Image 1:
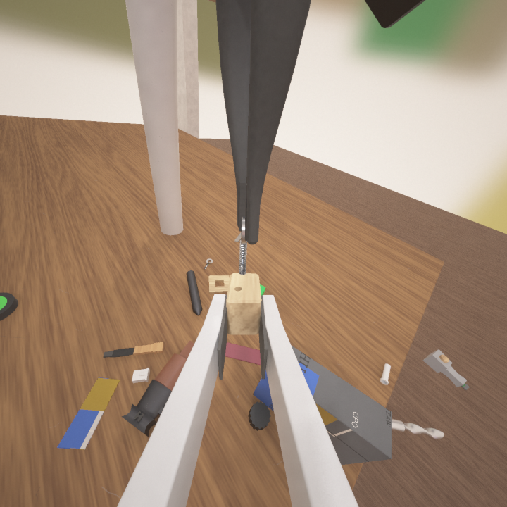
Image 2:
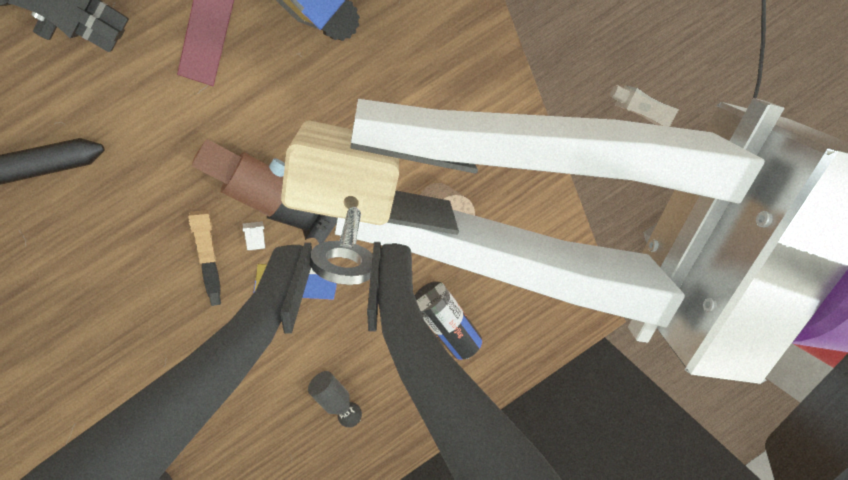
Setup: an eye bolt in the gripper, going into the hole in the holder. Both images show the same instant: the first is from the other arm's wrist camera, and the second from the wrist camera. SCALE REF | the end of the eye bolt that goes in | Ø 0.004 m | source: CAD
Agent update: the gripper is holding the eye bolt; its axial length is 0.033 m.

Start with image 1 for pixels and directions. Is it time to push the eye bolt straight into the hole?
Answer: No. Move the eye bolt 2.5 mm to the left and 1.5 mm further from the camera. Then push it straight in.
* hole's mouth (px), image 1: (238, 288)
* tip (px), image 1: (242, 273)
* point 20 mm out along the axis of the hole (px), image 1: (238, 259)
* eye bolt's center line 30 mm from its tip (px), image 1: (244, 222)
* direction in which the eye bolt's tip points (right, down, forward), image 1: [-0.05, 0.92, 0.40]
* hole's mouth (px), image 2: (350, 202)
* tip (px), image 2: (354, 213)
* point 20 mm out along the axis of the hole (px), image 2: (344, 235)
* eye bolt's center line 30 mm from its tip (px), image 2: (340, 272)
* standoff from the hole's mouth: 11.5 mm
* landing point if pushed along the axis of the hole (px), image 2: (357, 195)
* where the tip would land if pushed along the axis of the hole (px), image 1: (242, 290)
